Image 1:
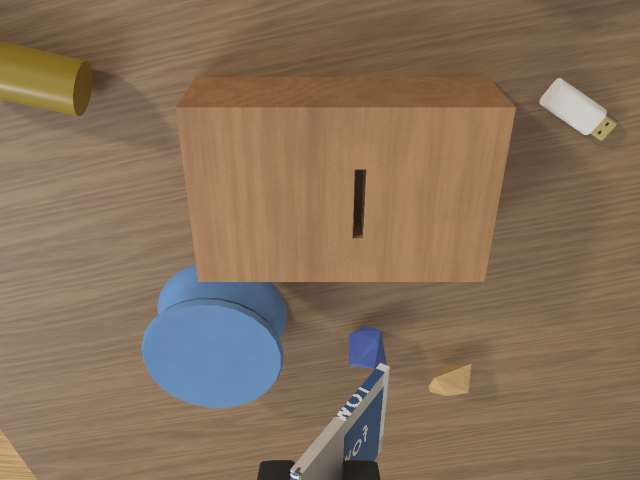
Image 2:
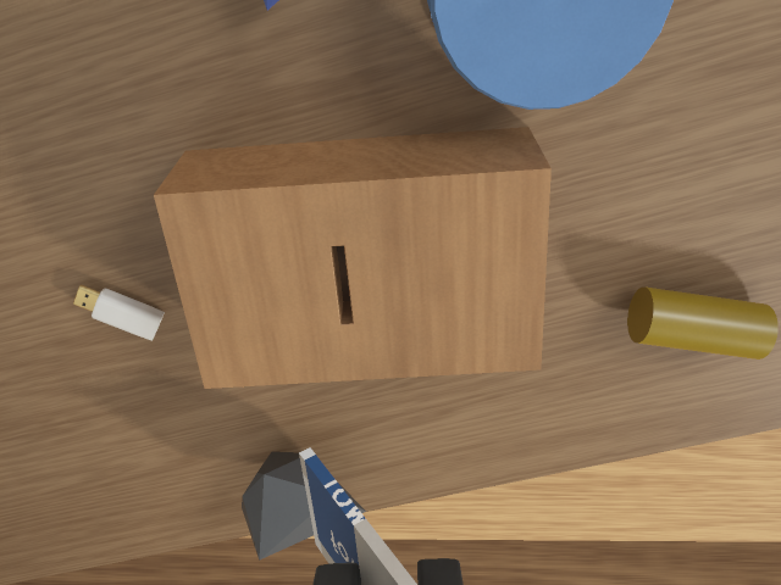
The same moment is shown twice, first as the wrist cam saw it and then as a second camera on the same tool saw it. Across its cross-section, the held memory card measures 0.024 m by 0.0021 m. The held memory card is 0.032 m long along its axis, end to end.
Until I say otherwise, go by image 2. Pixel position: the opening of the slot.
[342, 286]

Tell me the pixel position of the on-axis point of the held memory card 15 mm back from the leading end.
[356, 558]

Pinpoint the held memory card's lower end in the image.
[312, 497]

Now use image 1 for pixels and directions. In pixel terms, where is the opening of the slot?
[359, 205]

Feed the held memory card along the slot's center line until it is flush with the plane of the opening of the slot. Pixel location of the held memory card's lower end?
[358, 220]

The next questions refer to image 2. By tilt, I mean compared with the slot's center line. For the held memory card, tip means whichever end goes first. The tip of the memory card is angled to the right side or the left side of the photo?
It is angled to the left side.

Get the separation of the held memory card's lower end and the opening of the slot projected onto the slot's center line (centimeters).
8.18

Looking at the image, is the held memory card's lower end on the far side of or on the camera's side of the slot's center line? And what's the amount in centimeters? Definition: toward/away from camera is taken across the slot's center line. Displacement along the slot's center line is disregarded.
0.56 cm to the camera's side

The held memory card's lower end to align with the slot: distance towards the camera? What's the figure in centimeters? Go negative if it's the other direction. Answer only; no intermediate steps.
-0.56

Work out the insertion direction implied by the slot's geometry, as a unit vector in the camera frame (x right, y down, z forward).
[0.00, -0.51, 0.86]

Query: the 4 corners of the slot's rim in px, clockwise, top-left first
[330, 246], [343, 246], [353, 324], [340, 324]

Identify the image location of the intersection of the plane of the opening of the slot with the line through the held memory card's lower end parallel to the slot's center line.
[340, 269]

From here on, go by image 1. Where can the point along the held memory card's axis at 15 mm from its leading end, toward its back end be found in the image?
[345, 454]

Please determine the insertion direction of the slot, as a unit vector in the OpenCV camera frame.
[0.00, -0.51, 0.86]

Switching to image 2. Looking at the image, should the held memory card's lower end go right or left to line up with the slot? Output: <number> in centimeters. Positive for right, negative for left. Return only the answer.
0.11

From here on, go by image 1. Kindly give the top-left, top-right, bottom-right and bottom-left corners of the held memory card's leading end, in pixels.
[380, 362], [390, 366], [382, 449], [373, 445]

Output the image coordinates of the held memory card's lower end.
[381, 407]

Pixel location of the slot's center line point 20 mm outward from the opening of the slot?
[363, 236]

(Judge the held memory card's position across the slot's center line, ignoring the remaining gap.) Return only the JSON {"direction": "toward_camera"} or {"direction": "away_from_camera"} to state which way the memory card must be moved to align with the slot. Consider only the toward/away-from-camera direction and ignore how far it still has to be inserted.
{"direction": "toward_camera"}

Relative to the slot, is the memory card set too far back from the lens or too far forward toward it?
Too far back from the lens, 5.7 mm.
